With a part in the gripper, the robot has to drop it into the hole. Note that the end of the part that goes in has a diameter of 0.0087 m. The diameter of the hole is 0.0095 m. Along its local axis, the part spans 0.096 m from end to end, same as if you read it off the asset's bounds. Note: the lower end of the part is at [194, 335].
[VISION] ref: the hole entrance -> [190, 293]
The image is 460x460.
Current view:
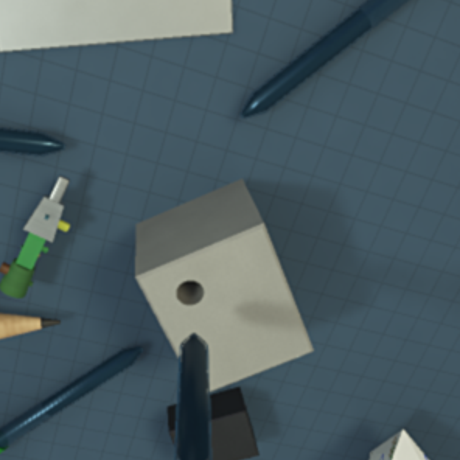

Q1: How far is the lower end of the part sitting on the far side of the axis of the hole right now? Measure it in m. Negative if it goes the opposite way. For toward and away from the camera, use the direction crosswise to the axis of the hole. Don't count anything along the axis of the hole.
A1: +0.0042

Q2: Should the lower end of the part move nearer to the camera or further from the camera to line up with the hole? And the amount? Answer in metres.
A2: Nearer, 0.0042 m
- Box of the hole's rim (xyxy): [176, 280, 204, 305]
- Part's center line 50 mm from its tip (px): [193, 444]
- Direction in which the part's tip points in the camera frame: [-0.02, -0.46, 0.89]
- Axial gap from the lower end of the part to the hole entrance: 0.0205 m
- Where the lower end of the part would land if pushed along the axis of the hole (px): [189, 304]
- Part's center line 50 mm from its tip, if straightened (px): [209, 445]
